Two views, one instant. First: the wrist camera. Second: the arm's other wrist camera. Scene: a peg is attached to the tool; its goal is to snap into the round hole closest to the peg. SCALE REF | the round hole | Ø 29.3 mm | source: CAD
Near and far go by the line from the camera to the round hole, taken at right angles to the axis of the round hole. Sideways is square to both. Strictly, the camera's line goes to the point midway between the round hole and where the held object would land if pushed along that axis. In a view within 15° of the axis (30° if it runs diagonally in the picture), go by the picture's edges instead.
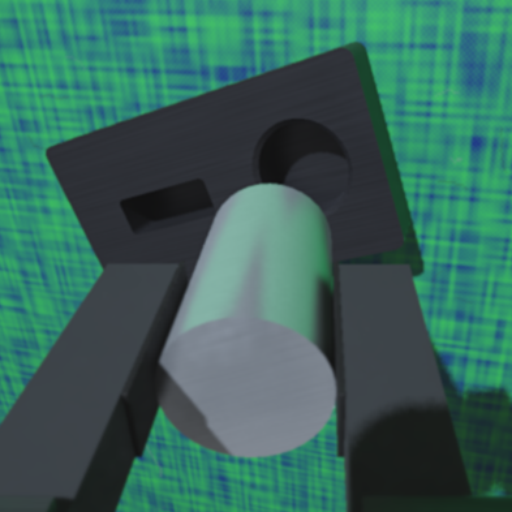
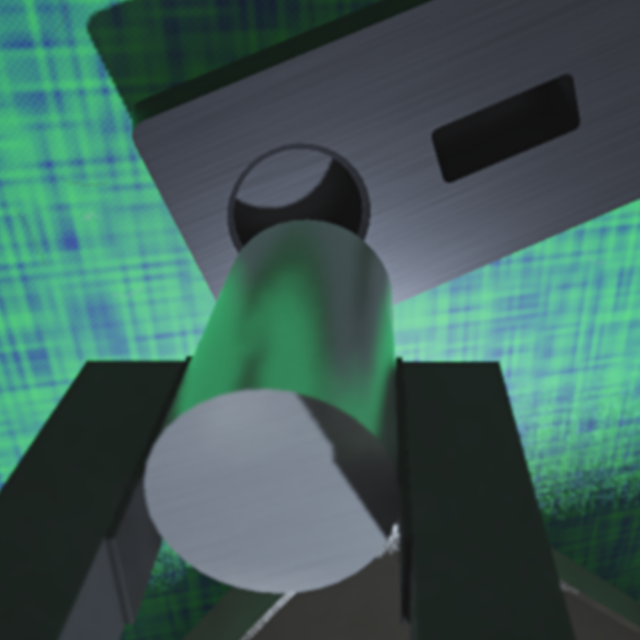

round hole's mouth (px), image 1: [301, 172]
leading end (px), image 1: [271, 241]
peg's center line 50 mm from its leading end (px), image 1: [249, 370]
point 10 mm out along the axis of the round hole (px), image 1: [291, 181]
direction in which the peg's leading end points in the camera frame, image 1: [-0.01, -0.52, 0.85]
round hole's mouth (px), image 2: [300, 217]
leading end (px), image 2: [309, 301]
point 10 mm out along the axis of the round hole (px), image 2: [308, 233]
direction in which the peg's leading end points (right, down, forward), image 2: [-0.01, -0.52, 0.85]
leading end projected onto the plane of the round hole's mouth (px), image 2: [268, 208]
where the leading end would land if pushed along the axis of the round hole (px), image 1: [322, 182]
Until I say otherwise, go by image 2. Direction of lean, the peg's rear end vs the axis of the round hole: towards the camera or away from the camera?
towards
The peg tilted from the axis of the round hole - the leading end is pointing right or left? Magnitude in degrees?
right, 13°
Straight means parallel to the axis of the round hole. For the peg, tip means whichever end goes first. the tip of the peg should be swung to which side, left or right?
left
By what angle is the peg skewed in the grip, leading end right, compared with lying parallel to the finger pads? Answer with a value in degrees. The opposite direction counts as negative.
0
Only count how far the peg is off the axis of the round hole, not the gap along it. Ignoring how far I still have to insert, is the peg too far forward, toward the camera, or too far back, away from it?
It's too far forward.
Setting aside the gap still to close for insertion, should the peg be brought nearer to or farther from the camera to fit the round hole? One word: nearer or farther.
farther
